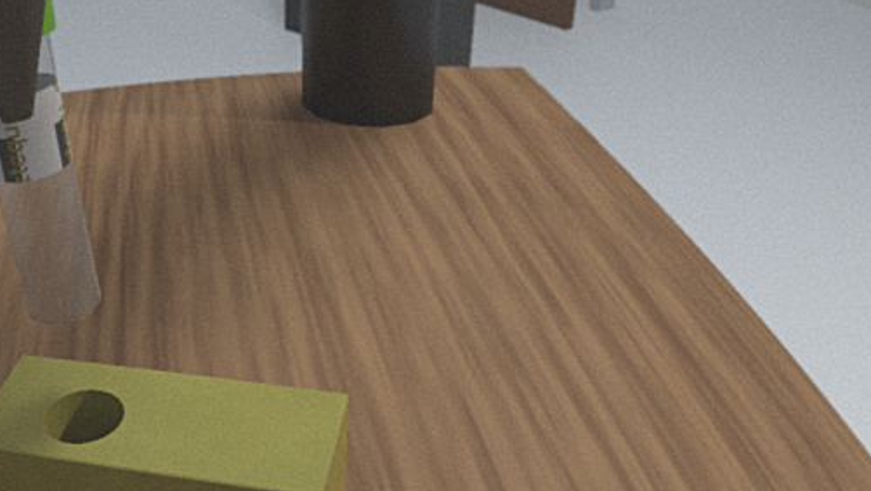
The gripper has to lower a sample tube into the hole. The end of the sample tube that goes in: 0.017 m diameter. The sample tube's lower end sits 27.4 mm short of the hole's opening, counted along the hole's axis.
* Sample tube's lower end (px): [65, 307]
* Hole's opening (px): [84, 415]
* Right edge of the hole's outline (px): [124, 407]
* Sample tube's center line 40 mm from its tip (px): [27, 144]
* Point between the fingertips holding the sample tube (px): [16, 97]
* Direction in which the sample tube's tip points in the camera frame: [0.05, 0.75, 0.66]
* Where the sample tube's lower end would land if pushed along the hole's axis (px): [83, 399]
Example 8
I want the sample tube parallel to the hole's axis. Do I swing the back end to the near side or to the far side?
Near side
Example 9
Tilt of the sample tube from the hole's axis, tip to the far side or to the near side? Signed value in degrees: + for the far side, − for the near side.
-3.1
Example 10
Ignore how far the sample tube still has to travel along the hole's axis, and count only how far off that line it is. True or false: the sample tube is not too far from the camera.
False
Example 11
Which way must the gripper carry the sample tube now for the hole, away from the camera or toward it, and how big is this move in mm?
Toward the camera, 6 mm.
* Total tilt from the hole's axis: 4.2 deg
